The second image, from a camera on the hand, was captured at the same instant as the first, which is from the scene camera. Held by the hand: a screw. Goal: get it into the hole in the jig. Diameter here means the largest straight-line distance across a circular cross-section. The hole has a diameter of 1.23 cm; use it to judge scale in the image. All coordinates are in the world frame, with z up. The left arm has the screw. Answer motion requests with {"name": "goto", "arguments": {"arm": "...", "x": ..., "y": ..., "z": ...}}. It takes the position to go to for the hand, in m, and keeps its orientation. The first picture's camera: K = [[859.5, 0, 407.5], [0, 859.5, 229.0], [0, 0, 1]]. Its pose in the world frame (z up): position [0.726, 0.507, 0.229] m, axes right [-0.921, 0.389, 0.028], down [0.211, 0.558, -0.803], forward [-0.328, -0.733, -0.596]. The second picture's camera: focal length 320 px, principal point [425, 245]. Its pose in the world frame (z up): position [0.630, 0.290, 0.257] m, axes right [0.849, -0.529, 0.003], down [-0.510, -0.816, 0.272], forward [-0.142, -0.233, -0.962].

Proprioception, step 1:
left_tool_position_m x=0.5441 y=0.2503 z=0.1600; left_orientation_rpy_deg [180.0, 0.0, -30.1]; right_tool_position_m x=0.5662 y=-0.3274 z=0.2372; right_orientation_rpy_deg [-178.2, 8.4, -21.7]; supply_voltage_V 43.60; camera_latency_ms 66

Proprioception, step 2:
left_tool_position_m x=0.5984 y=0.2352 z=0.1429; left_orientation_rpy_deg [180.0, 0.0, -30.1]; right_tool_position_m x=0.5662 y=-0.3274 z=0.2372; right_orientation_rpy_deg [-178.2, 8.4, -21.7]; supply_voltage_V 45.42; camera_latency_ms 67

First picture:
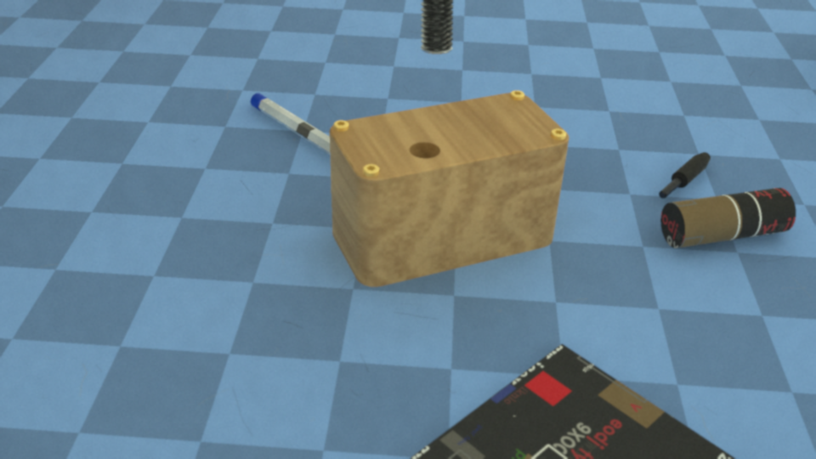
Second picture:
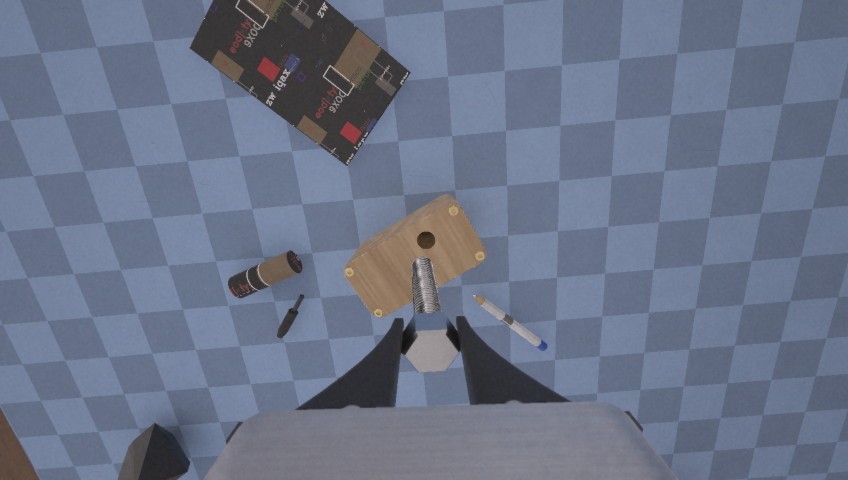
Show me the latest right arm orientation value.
[-178.2, 8.4, -21.7]

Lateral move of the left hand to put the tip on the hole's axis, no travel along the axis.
{"name": "goto", "arguments": {"arm": "left", "x": 0.6021, "y": 0.2367, "z": 0.1429}}
